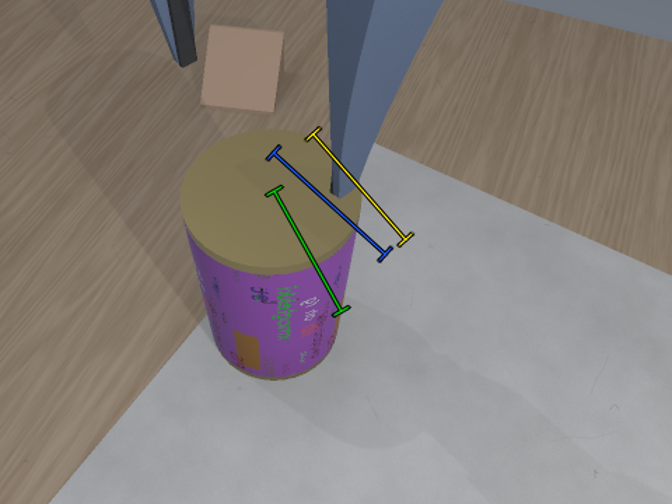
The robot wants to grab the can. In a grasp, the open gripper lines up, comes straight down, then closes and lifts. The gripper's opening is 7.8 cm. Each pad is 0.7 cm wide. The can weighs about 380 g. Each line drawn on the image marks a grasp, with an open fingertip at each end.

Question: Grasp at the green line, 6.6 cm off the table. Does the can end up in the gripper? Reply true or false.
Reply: true
